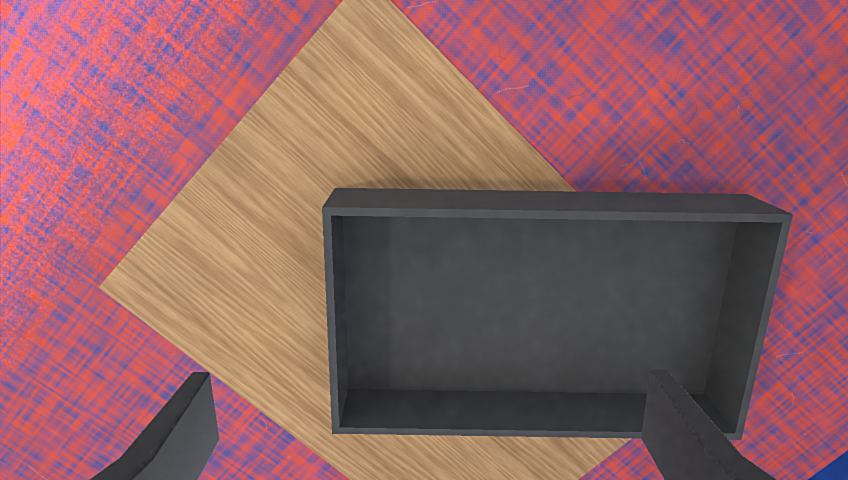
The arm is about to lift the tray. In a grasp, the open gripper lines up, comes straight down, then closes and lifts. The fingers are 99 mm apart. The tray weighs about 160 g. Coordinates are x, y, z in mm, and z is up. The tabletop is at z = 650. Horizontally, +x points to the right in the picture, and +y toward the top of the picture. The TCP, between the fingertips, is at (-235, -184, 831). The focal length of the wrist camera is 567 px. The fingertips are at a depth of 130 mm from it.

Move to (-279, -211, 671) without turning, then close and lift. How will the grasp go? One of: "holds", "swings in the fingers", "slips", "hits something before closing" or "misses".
holds

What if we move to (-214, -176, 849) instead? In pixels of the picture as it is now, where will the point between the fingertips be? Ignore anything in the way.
(534, 424)

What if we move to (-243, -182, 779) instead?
(401, 303)

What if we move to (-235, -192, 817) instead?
(429, 398)

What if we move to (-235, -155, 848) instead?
(430, 323)
